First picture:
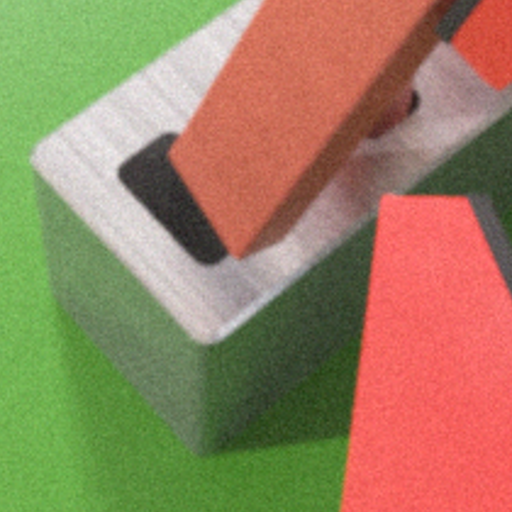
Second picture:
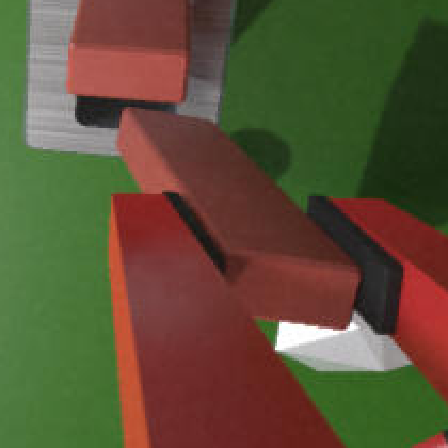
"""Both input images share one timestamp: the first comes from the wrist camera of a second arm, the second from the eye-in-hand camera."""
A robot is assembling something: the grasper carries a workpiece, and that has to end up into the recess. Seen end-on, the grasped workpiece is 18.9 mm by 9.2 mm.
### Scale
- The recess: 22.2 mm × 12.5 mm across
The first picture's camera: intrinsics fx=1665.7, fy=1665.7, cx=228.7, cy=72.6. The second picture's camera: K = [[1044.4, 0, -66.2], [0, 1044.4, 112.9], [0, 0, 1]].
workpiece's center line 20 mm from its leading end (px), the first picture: (275, 125)
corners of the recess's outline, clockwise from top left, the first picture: (109, 171), (173, 125), (270, 223), (205, 273)
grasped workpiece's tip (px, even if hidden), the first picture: (225, 197)

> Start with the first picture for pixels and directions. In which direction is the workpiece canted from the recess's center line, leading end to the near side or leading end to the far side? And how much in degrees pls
near side, 2°

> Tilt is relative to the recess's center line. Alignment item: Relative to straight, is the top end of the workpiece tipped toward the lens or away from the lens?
The top end is tipped 2° away from the lens.

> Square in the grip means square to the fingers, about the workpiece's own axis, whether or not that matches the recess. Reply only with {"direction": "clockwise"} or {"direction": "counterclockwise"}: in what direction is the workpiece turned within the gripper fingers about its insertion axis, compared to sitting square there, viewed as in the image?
{"direction": "clockwise"}

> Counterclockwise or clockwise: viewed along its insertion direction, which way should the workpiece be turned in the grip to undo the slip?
It should be turned counterclockwise in the grip.
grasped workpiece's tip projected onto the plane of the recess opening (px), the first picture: (223, 234)

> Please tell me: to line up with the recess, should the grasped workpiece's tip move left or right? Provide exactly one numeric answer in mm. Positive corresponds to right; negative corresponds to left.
-5.2

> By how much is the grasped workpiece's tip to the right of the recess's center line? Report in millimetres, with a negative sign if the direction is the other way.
5.2

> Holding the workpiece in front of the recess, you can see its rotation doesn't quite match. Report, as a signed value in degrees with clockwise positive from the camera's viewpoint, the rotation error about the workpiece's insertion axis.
+8 degrees

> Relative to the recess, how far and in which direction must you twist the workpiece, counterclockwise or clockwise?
Twist it 8° counterclockwise.

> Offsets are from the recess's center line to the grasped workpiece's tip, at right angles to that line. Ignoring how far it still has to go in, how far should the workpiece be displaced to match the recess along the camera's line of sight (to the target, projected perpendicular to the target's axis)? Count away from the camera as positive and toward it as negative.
+6.1 mm

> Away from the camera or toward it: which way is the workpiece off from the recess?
toward
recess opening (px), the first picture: (189, 197)
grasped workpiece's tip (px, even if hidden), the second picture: (163, 133)
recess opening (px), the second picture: (127, 104)
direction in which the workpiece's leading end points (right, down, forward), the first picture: [-0.33, 0.53, 0.78]

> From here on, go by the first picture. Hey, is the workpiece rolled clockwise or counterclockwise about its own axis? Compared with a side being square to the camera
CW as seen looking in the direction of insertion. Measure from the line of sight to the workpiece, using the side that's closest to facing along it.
clockwise
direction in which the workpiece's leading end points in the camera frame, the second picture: [0.02, -0.23, 0.97]

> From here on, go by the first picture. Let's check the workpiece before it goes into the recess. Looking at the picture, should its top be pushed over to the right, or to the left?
Left
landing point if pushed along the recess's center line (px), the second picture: (164, 108)
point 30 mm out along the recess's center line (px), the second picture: (119, 175)
